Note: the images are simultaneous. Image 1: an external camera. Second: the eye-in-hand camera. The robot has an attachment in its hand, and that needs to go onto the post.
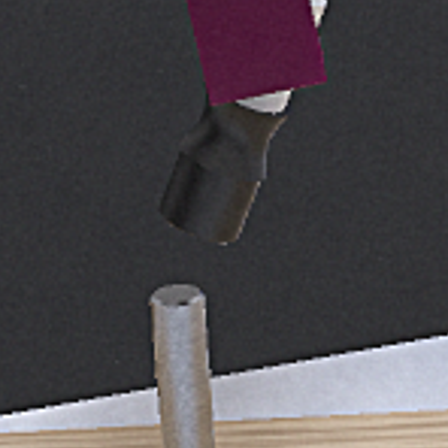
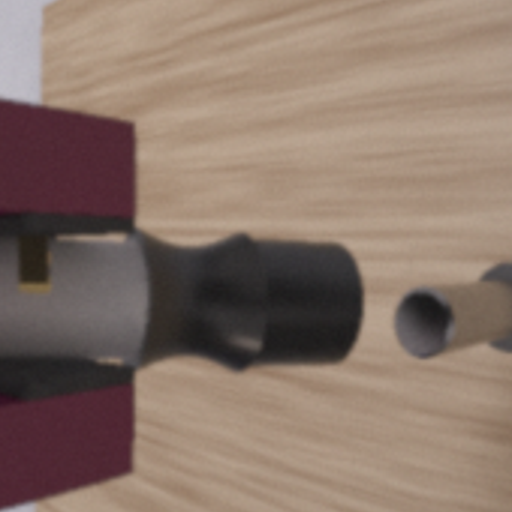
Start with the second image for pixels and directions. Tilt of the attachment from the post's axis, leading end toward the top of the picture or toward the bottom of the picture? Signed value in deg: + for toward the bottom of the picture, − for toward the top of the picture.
6
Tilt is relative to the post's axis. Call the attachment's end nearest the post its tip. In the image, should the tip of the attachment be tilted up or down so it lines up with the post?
up
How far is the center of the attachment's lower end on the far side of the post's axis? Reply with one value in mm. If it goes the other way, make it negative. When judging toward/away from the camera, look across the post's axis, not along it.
5
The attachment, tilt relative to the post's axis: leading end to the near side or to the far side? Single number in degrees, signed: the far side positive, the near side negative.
-24
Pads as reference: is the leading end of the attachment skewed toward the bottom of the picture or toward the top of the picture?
Down
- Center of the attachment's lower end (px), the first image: [198, 222]
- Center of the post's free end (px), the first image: [176, 293]
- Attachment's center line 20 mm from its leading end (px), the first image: [234, 130]
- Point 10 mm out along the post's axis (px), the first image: [172, 245]
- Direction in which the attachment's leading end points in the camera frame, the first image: [-0.38, 0.84, 0.38]
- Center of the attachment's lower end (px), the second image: [332, 303]
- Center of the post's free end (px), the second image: [421, 323]
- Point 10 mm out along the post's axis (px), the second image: [387, 328]
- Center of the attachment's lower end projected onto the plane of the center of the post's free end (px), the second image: [391, 298]
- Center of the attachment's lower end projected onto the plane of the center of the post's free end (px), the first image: [204, 298]
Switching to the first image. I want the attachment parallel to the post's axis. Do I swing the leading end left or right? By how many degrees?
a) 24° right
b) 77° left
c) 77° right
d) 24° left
a
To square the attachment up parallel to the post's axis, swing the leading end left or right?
Right
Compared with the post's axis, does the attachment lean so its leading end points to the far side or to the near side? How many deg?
Far side, 3°
